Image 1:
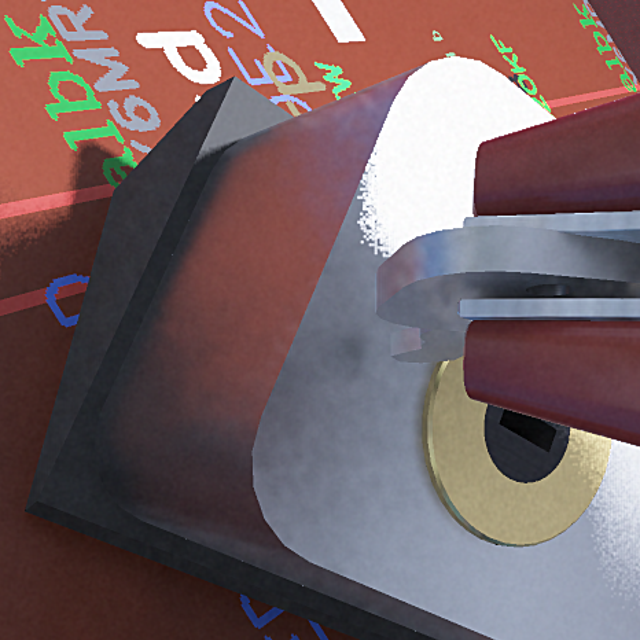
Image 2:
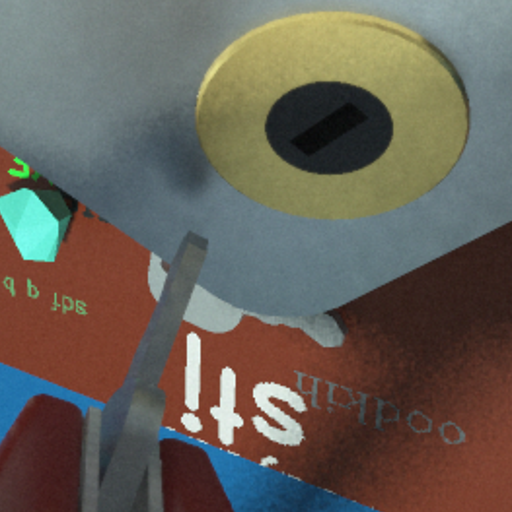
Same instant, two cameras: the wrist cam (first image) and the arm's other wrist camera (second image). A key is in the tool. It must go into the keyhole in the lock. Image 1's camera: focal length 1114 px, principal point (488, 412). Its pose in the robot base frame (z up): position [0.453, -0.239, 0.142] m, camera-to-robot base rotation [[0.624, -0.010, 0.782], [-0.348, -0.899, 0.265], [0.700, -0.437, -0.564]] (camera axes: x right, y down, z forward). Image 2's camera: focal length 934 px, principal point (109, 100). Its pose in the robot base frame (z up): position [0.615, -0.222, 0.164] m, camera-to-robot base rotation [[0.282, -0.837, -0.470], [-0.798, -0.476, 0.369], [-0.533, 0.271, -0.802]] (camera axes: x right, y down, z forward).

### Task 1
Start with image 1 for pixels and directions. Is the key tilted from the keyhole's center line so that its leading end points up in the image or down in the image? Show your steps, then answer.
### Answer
Leading end at (410, 351)
30 mm back along its center line: (507, 294)
If it were straight, that would be at (591, 342)
The difference has a component of 45.1 px up in the image
At about 10.97 px/mm, that's 45.1 / 10.97 = 4.1 mm
Its tail end leans asin(4.1 / 30) = 8° that way, so its leading end points down in the image
=> Down

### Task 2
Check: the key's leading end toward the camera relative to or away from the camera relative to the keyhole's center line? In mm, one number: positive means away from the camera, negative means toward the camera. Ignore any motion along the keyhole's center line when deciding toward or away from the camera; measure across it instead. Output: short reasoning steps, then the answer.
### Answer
Image 1: leading end at (410, 351), keyhole at (528, 426)
Image 2: leading end at (195, 238), keyhole at (328, 129)
Let g be the gap along the axis, d the offset away from image 1's camera, and s the offset downward in image 1
s ≈ -9.2 mm
In image 1 it looks -13.8 mm out along the axis: 0.64 g + 0.76 d + 0.04 s = -13.8
In image 2 it looks 14.1 mm out along the axis: 0.66 g - 0.69 d + 0.29 s = 14.1
Solving: g = 3.7 mm, d = -20.8 mm
=> -20.8

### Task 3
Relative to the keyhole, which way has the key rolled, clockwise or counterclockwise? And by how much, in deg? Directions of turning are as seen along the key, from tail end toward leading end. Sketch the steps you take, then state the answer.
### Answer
Across its leading end, its midline runs from (410, 362) to (410, 340)
Matched to the keyhole, that would run from (406, 361) to (414, 341)
So it's rolled about 21° counterclockwise
=> Counterclockwise, 21°

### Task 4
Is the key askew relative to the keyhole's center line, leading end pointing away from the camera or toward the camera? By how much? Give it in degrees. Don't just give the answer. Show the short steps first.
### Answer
Leading end at (410, 351)
30 mm back along its center line: (507, 294)
If it were straight, that would be at (591, 342)
The difference has a component of 72.4 px toward the camera
At about 8.27 px/mm, that's 72.4 / 8.27 = 8.8 mm
Its tail end leans asin(8.8 / 30) = 17° that way, so its leading end points away from the camera
=> Away, 17°
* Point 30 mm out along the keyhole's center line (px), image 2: (326, 344)
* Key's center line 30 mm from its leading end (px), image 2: (107, 466)
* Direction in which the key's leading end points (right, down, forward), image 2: [0.37, -0.77, 0.52]
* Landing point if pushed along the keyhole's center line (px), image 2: (198, 217)
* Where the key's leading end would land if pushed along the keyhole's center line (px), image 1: (393, 352)

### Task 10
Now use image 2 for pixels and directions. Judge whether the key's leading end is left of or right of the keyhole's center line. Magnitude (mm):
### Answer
Left, 14.7 mm

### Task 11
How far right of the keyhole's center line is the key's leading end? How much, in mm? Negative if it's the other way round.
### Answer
-14.7
